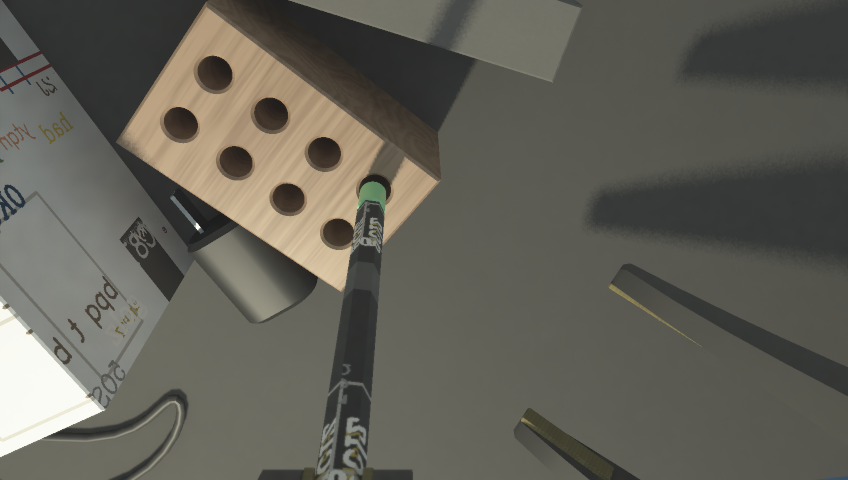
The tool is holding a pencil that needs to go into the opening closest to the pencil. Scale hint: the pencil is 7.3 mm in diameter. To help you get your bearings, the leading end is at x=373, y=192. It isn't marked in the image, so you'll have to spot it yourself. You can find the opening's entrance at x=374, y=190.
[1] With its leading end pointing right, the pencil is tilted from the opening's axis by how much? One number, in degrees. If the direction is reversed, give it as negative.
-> -1
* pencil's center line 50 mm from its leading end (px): x=362, y=287
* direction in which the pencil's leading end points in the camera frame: [-0.01, -0.46, 0.89]
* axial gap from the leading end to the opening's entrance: 0.2 mm
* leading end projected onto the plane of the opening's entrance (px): x=373, y=192
